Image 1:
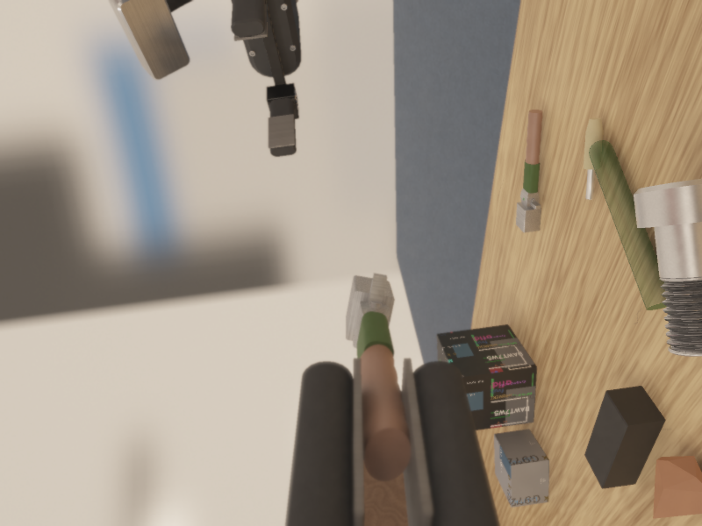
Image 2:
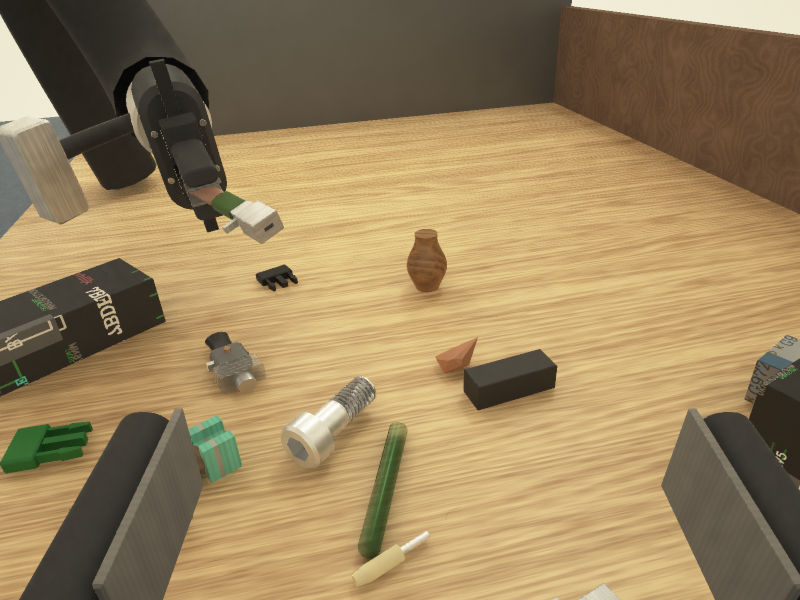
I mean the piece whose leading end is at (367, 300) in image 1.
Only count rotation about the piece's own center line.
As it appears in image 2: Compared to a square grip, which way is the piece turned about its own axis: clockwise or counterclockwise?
counterclockwise
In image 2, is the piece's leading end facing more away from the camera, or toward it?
toward
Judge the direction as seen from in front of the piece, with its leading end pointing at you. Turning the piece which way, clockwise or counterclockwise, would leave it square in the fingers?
clockwise
